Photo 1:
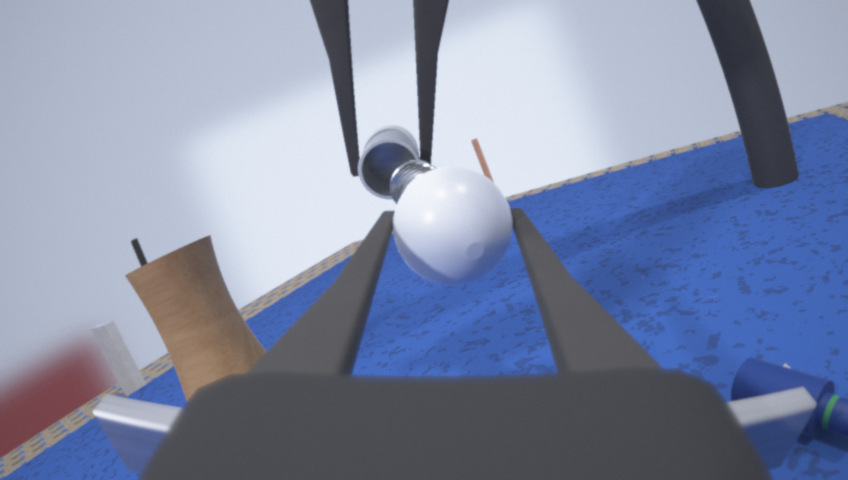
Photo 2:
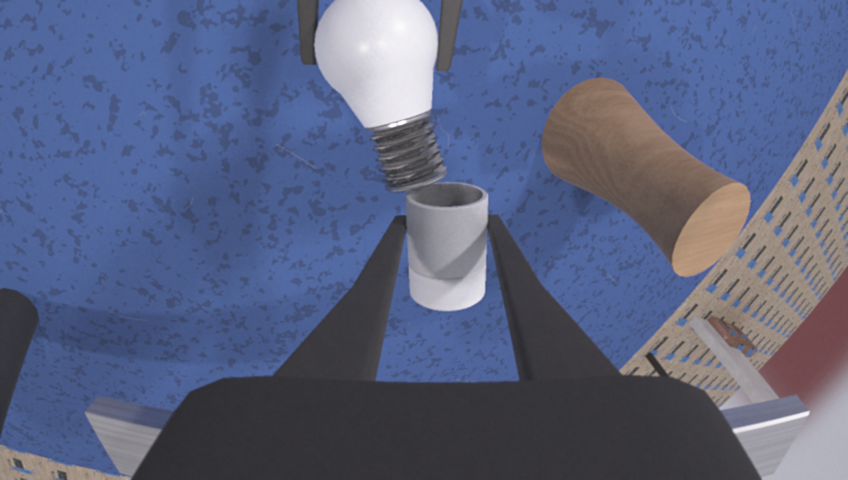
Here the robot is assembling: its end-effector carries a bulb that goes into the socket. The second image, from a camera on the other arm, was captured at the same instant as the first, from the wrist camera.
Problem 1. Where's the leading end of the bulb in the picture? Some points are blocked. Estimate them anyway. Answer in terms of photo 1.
[414, 184]
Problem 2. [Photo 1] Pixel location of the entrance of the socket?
[389, 169]
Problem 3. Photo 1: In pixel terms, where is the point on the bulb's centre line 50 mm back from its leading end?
[448, 221]
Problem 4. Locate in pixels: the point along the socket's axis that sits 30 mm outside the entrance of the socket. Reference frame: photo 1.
[387, 187]
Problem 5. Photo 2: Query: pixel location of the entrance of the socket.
[446, 194]
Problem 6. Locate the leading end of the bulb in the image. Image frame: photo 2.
[416, 181]
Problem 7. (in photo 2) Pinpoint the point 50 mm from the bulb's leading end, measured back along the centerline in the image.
[379, 55]
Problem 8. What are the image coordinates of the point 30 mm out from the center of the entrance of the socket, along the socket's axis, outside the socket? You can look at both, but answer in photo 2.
[445, 114]
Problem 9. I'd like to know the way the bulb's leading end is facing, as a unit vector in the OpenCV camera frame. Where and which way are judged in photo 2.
[0.26, 0.89, 0.37]
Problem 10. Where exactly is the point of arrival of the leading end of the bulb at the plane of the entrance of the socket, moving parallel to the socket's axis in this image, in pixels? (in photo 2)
[416, 188]
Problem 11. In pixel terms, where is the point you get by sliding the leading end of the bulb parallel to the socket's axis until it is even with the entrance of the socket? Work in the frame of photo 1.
[414, 182]
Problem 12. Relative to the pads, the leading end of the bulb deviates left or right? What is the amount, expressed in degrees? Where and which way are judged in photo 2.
Right, 19°
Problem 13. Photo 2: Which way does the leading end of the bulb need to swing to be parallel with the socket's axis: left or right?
Left
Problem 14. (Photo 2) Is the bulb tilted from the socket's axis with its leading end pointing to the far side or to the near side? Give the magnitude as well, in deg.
Near side, 2°
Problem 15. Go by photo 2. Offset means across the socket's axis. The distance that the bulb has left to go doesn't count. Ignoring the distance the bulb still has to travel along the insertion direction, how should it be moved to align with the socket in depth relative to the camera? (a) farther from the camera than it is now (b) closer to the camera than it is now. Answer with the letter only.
b
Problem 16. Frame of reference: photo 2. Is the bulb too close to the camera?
No.
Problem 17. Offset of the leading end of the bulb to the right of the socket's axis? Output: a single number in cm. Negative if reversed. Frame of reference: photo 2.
-1.14
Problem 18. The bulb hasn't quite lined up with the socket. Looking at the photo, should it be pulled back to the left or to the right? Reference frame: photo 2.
It should be pulled back to the right.
